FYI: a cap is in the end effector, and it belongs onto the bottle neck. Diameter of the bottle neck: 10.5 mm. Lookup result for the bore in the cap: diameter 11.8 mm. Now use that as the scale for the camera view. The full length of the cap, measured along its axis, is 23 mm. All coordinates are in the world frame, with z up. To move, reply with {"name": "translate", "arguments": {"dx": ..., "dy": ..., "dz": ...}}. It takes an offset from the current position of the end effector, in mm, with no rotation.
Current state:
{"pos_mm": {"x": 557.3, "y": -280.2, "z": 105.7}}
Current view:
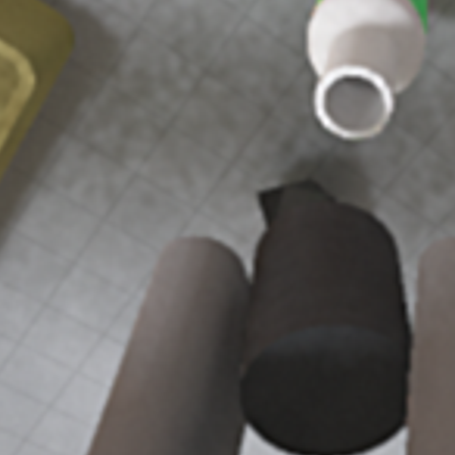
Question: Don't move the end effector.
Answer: {"name": "translate", "arguments": {"dx": 0.0, "dy": 0.0, "dz": 0.0}}
